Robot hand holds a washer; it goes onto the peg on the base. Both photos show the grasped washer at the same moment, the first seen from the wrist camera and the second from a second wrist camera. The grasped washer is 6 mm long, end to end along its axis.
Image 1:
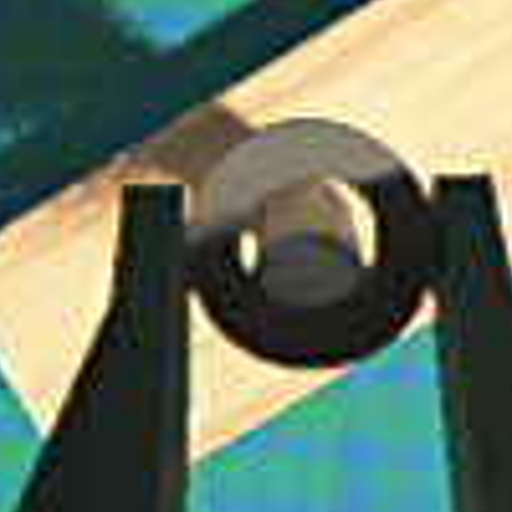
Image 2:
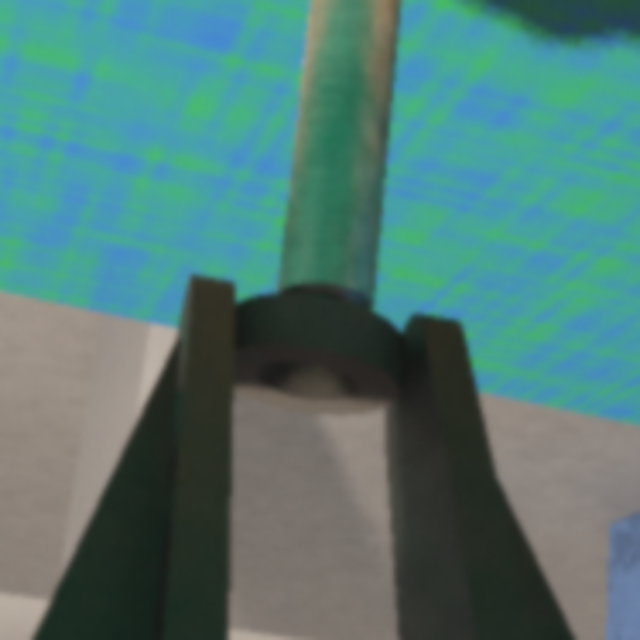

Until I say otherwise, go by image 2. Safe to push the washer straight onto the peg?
Not yet. Tilt the washer's rear end 3° right, pivoting on its leading end. Move the washer 0.8 mm right and 4.8 mm towards the camera. Then push it straight on.
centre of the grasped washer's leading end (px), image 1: [308, 239]
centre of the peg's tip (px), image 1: [309, 295]
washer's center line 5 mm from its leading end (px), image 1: [311, 245]
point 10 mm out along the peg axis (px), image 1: [310, 312]
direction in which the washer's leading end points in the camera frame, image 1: [-0.04, -0.13, 0.99]
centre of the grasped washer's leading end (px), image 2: [314, 330]
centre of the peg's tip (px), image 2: [324, 309]
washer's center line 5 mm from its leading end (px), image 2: [308, 371]
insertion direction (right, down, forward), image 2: [0.10, -0.93, 0.35]
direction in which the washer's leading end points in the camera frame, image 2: [0.15, -0.92, 0.35]
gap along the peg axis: 0.6 mm
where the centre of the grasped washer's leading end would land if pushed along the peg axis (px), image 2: [315, 325]
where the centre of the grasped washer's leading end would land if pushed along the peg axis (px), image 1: [308, 238]
